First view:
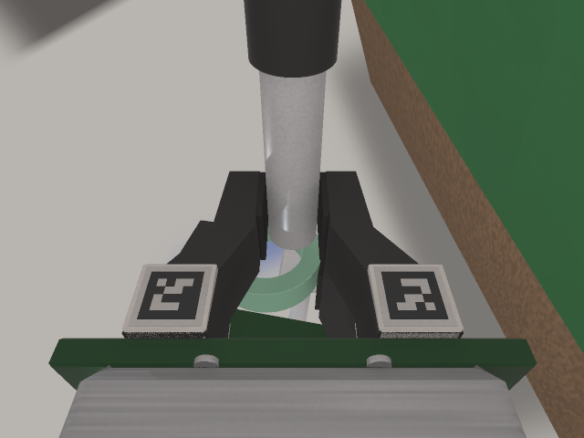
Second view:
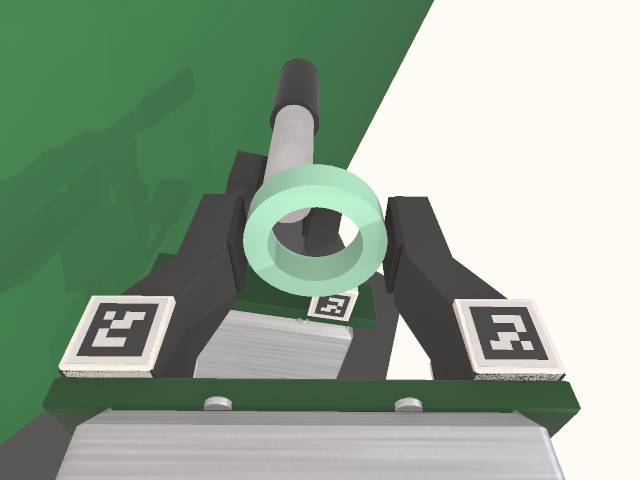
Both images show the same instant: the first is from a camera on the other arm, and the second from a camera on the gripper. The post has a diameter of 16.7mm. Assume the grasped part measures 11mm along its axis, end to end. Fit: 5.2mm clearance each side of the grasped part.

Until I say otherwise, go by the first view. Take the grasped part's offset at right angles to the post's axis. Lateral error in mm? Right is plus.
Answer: -9.5 mm
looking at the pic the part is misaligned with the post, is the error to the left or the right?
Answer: to the left
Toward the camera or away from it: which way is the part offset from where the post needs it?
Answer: Away
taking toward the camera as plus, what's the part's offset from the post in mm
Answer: -1.1 mm
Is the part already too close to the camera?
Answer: No
